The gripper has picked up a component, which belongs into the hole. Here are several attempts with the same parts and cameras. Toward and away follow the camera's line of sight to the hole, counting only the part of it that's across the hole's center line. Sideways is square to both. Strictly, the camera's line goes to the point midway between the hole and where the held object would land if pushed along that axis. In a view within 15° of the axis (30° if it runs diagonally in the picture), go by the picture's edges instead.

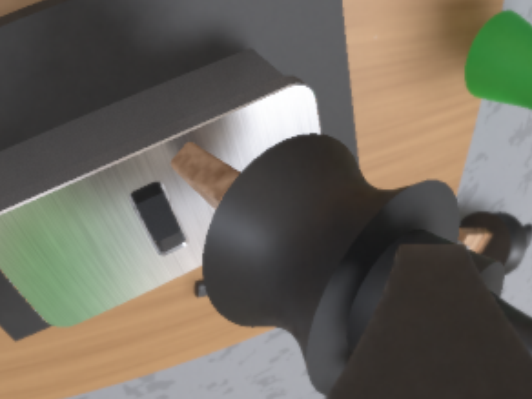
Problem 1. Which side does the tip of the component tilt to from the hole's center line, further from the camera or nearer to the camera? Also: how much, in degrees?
further, 3°

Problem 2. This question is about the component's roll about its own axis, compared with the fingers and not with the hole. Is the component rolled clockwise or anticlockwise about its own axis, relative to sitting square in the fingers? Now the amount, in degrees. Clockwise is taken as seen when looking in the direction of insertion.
anticlockwise, 18°

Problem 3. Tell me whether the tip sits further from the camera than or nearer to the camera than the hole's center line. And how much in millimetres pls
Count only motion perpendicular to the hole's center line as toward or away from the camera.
nearer, 10.7 mm

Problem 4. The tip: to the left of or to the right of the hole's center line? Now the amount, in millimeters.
right, 12.5 mm
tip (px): (204, 178)

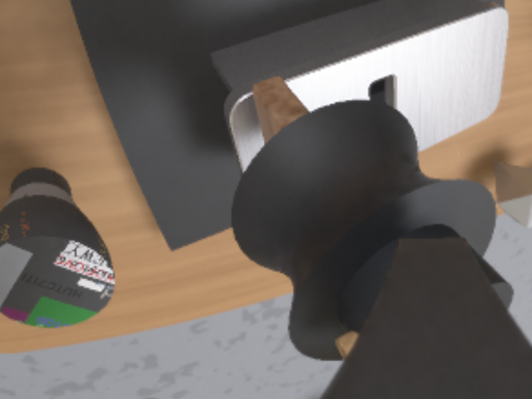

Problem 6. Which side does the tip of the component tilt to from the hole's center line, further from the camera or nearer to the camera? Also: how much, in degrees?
0°

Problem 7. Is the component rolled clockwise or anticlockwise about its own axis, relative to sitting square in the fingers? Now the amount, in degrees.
0°

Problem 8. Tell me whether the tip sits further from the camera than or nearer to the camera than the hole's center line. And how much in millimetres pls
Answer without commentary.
nearer, 27.3 mm

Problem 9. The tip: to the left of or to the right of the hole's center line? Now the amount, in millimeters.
left, 18.8 mm
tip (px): (272, 117)

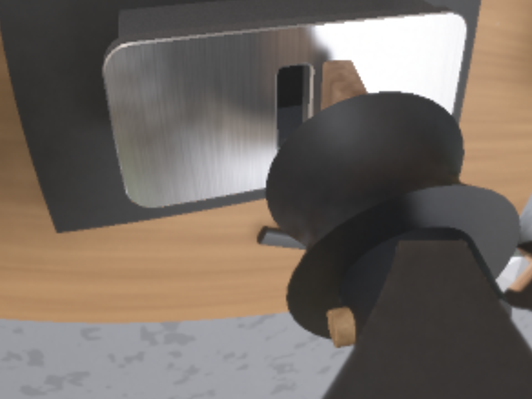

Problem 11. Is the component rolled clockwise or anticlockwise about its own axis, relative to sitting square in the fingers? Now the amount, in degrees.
clockwise, 8°

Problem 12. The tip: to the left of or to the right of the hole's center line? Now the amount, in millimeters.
right, 8.3 mm
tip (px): (335, 97)

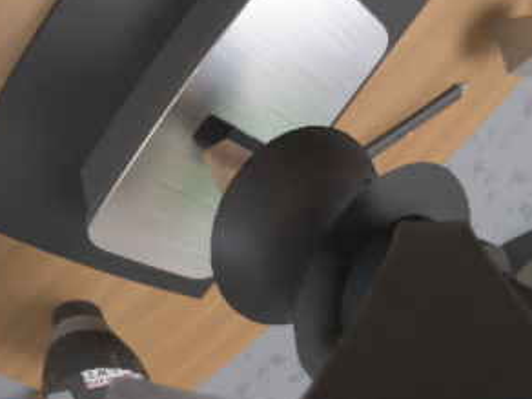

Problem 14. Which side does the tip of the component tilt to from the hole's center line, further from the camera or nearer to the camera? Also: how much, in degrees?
further, 7°

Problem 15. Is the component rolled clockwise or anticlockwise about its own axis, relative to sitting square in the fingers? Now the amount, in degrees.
clockwise, 2°

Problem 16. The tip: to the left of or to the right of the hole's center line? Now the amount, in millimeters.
left, 5.5 mm
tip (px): (229, 182)

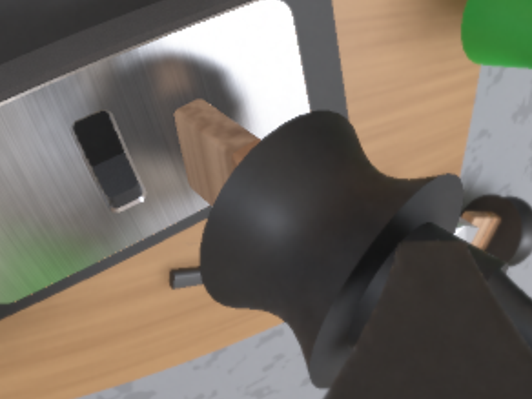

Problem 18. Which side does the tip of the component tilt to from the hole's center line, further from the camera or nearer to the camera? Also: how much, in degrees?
nearer, 10°

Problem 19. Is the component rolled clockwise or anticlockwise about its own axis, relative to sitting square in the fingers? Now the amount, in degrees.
clockwise, 6°

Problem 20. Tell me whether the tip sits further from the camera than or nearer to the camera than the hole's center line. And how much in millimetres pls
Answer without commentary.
further, 4.7 mm

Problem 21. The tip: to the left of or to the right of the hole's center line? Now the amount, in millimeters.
right, 15.5 mm
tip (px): (194, 144)

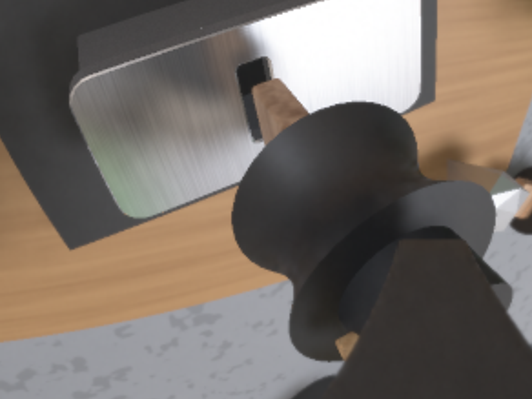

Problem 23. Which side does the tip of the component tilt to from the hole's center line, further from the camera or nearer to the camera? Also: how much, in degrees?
0°

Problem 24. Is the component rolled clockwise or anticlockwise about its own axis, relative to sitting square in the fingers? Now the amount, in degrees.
0°

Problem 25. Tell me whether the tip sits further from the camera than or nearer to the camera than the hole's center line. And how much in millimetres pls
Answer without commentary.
0.0 mm

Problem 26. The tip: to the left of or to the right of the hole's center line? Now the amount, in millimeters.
0.0 mm
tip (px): (272, 118)

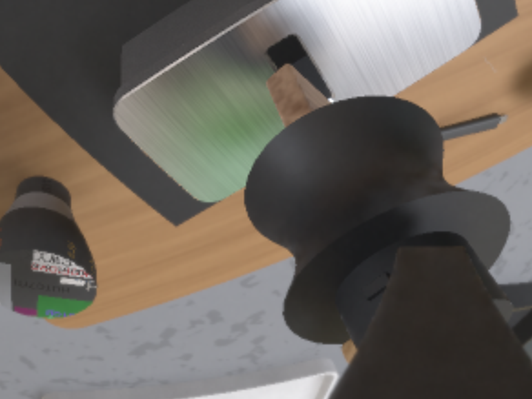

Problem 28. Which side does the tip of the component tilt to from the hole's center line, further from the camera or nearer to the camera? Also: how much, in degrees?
0°

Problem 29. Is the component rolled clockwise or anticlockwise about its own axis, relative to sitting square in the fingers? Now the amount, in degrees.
anticlockwise, 31°

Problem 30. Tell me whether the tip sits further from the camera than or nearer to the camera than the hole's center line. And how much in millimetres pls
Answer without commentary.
further, 1.2 mm

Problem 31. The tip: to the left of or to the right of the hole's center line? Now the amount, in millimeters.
left, 1.5 mm
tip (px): (303, 96)

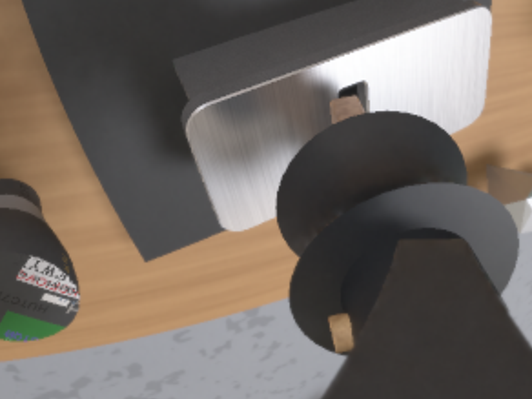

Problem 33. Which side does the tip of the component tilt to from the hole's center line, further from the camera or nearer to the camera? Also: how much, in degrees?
further, 17°

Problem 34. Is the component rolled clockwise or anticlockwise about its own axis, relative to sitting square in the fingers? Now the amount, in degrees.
clockwise, 2°

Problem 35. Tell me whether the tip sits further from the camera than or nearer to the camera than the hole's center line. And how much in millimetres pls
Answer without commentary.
nearer, 4.3 mm

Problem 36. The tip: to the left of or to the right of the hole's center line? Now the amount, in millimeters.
left, 3.4 mm
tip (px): (346, 134)
